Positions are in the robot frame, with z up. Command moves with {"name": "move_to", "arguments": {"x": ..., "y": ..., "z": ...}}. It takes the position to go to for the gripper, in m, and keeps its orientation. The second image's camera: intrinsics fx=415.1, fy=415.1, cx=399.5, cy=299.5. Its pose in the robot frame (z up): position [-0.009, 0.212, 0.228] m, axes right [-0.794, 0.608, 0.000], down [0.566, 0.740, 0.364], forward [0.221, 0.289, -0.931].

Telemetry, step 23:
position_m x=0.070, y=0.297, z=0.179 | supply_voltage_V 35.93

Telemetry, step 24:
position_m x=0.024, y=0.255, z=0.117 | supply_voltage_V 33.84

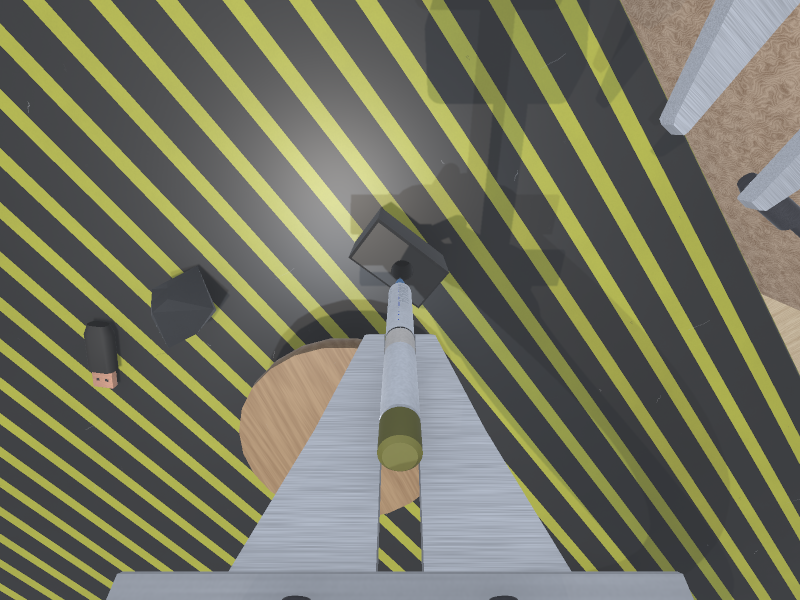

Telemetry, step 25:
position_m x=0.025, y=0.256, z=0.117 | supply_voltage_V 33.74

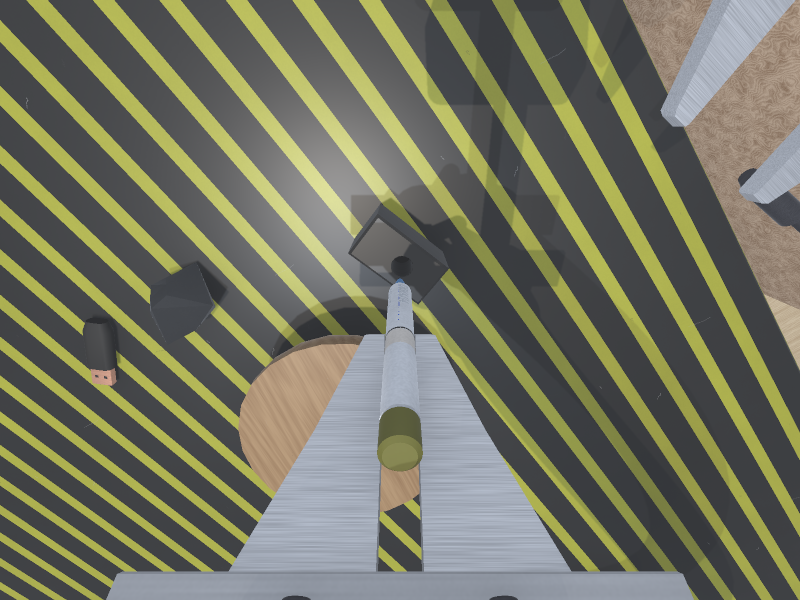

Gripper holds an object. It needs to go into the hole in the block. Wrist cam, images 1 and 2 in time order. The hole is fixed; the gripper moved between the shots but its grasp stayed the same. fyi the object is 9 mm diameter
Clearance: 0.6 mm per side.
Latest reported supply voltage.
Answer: 33.74 V
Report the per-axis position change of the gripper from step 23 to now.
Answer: x=-0.045, y=-0.041, z=-0.062
